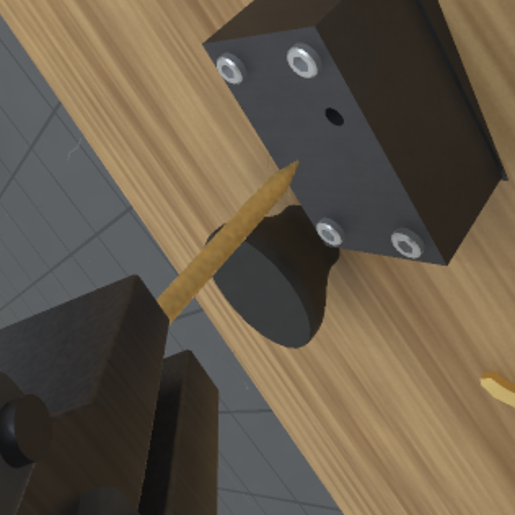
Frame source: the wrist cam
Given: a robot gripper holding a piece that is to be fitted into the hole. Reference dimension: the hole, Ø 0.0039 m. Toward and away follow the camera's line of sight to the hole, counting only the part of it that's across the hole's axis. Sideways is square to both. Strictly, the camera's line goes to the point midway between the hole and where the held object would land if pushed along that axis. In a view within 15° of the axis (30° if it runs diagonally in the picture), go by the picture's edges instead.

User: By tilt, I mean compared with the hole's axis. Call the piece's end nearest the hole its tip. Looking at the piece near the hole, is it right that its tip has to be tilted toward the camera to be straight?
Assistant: Yes
